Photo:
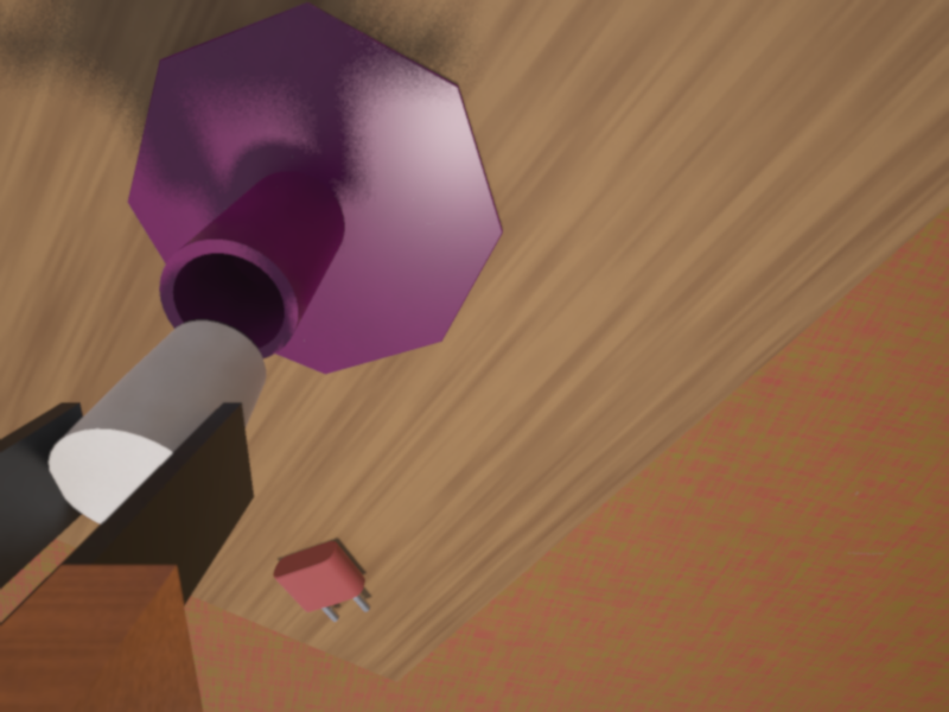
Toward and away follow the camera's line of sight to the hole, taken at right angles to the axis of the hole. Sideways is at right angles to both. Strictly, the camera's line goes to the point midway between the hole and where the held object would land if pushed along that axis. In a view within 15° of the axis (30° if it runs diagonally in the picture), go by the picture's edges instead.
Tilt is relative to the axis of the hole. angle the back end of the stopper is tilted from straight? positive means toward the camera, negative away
-5°
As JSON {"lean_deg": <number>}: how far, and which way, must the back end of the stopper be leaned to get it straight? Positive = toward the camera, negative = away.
{"lean_deg": 5}
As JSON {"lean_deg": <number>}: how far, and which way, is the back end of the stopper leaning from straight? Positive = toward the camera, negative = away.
{"lean_deg": -5}
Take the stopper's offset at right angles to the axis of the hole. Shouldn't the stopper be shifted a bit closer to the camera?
Yes
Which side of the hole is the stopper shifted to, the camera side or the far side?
The far side, 6.1 mm.
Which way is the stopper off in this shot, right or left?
It's off to the right.
